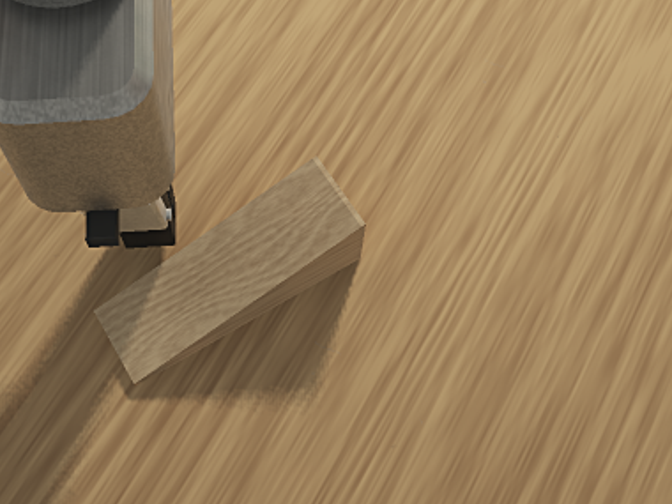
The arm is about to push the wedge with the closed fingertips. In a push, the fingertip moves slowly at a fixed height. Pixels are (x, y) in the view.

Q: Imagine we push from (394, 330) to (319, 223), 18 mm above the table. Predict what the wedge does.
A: It slides, and turns counterclockwise by about 25° (seen from above).
